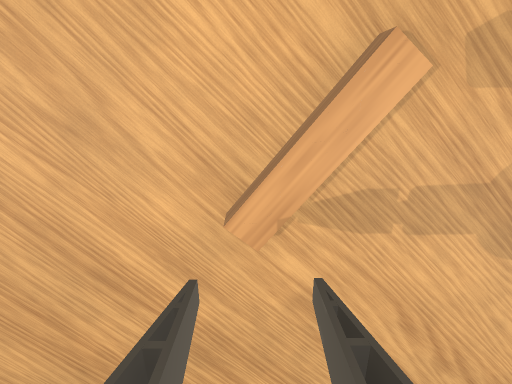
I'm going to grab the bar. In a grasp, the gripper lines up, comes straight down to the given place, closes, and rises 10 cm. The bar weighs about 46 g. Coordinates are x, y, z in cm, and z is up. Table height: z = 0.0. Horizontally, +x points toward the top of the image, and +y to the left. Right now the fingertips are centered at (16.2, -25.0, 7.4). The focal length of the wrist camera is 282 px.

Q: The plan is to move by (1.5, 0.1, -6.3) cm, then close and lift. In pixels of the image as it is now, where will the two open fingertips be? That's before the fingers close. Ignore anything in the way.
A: (213, 202) and (292, 201)

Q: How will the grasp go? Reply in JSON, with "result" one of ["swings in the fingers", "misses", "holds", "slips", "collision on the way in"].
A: {"result": "collision on the way in"}
